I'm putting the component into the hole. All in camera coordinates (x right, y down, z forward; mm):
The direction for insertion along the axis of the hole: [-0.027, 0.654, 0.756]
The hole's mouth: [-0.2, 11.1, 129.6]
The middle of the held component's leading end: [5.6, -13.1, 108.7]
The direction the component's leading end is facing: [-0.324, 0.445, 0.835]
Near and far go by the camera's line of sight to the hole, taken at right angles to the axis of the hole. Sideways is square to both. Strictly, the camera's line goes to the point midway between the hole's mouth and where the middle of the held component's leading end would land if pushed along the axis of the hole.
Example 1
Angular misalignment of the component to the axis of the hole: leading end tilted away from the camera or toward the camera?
away
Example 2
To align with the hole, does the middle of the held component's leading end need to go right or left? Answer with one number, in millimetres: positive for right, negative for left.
-5
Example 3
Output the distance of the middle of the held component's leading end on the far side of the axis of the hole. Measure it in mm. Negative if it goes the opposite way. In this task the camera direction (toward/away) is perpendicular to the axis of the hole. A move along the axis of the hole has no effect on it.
5
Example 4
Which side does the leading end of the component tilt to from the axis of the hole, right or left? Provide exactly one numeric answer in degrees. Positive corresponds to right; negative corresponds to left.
-18
